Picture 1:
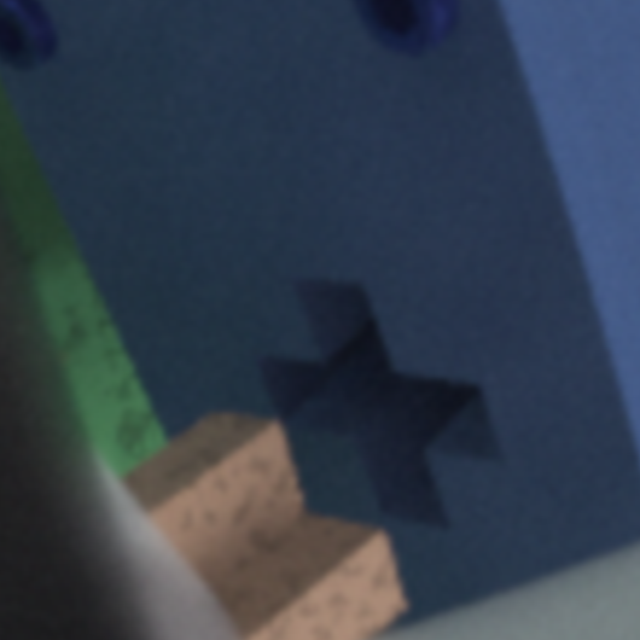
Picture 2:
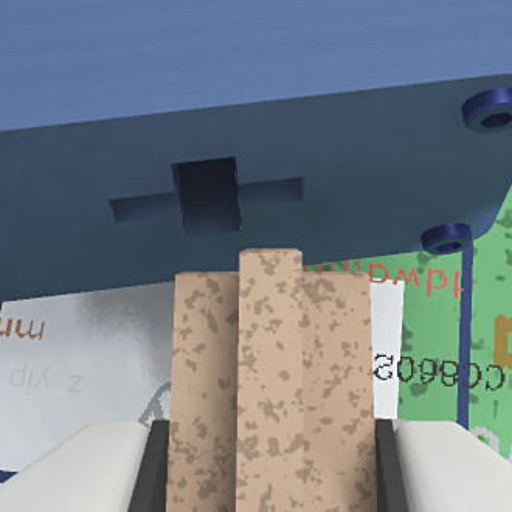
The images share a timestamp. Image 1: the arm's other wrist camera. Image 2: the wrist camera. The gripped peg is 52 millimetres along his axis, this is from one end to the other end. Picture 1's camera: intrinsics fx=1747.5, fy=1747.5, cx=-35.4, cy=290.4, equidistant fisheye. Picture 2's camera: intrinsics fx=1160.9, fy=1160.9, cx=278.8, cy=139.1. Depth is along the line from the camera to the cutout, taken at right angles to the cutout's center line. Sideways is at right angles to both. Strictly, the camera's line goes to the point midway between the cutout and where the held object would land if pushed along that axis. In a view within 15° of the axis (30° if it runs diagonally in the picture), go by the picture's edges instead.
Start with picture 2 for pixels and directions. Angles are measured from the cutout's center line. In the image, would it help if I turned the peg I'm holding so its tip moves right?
No
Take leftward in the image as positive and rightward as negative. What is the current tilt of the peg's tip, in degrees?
-7°
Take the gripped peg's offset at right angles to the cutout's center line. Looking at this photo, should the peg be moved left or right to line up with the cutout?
It should be moved left.
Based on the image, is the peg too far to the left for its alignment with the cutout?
No
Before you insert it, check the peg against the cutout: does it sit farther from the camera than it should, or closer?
Farther
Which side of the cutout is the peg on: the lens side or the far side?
the far side
